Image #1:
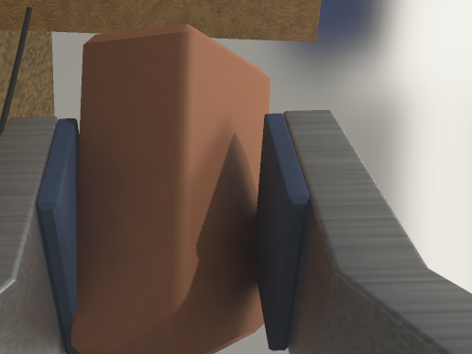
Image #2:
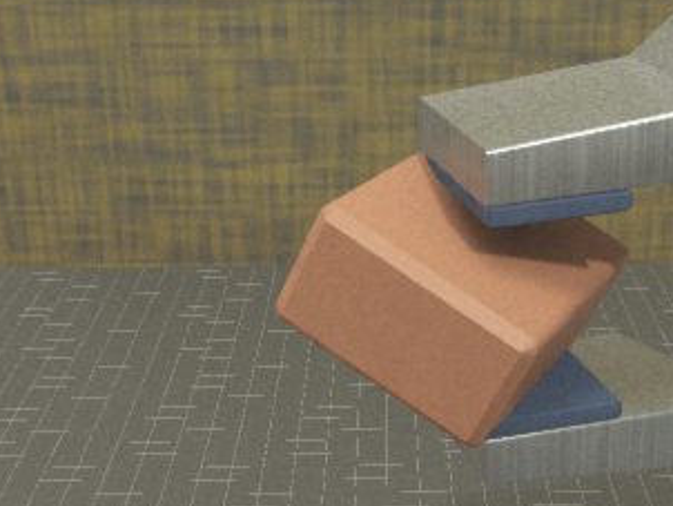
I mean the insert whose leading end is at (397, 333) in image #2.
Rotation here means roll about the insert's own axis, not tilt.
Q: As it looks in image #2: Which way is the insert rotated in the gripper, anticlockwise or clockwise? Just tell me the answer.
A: clockwise
